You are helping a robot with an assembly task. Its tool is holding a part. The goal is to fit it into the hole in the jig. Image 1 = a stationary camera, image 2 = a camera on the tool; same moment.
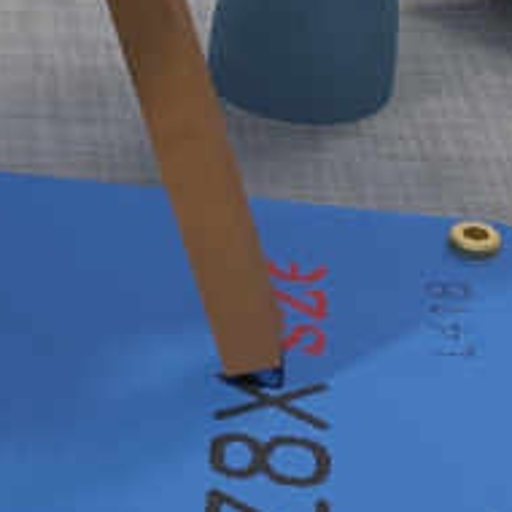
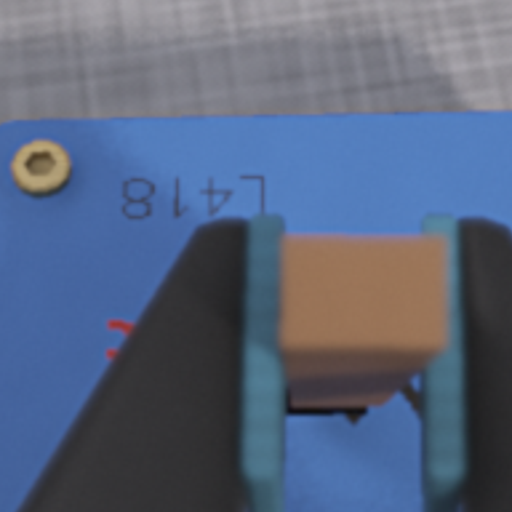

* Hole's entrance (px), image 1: [254, 363]
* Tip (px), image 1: [255, 347]
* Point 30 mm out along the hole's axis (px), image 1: [293, 55]
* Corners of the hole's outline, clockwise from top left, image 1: [227, 337], [284, 343], [283, 390], [224, 384]
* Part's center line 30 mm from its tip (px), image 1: [161, 46]
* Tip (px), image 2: [337, 375]
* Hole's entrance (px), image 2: [320, 385]
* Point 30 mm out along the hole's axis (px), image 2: [314, 206]
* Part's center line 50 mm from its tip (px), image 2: [352, 328]
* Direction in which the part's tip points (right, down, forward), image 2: [-0.02, 0.17, 0.98]
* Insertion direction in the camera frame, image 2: [0.00, 0.51, 0.86]
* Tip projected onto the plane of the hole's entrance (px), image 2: [337, 387]
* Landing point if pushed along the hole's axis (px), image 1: [252, 371]
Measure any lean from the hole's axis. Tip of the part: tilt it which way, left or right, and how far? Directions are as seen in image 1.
21° to the left
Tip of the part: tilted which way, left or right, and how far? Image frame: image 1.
21° to the right
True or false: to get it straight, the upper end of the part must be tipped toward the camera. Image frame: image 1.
False
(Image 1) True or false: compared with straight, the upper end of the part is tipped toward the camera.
True
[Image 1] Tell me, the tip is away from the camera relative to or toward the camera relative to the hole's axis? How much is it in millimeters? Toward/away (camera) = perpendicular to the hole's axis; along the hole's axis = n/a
Toward, 1 mm
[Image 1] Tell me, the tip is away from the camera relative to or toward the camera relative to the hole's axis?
Toward
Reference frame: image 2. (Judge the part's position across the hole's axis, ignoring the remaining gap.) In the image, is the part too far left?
No
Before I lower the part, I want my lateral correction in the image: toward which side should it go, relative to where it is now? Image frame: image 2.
The left.
